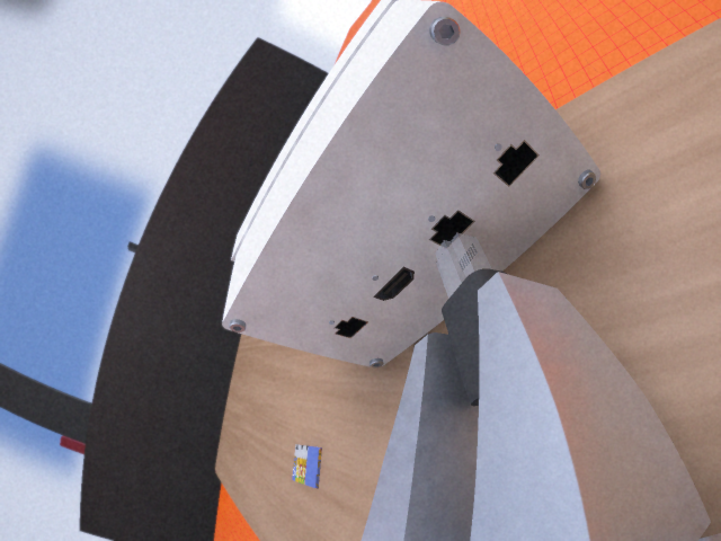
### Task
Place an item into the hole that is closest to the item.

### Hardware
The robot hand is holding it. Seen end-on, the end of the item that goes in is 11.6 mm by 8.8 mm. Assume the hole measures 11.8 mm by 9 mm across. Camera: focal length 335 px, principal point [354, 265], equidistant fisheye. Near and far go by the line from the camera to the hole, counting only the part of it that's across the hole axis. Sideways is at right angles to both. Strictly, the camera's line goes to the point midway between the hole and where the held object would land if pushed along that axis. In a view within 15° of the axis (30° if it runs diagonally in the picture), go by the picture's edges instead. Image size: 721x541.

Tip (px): [455, 249]
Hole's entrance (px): [452, 230]
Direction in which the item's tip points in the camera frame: [-0.11, -0.74, 0.67]
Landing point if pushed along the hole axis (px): [447, 231]
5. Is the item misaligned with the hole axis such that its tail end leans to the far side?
Yes
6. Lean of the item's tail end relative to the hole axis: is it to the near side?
No
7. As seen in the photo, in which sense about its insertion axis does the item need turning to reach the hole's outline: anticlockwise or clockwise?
clockwise
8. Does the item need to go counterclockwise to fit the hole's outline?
No
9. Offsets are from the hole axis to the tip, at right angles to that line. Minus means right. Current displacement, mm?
1 mm
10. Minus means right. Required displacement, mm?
-1 mm
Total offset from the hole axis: 1 mm
